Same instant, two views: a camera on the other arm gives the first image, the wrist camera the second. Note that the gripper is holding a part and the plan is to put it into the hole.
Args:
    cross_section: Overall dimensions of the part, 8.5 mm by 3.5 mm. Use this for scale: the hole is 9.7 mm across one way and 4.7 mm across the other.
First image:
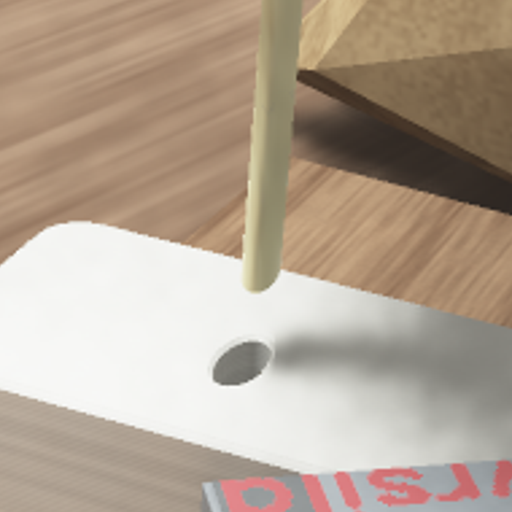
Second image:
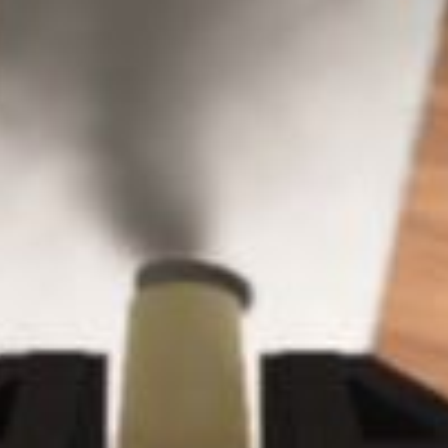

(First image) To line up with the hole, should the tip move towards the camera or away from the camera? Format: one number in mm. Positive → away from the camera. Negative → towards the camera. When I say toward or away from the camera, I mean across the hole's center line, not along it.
-0.6
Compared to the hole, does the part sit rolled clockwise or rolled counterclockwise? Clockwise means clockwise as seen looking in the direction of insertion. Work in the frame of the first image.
counterclockwise
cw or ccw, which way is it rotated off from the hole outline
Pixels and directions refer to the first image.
ccw
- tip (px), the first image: (261, 274)
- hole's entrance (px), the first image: (242, 359)
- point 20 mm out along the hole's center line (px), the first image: (255, 179)
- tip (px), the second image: (183, 305)
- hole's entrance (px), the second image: (193, 289)
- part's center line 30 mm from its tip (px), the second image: (183, 421)
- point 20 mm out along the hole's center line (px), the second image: (194, 356)
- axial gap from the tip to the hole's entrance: 9.5 mm
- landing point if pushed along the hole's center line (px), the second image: (183, 275)
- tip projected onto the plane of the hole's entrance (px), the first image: (254, 357)
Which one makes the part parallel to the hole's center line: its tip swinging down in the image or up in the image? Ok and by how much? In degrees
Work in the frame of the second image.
0 degrees
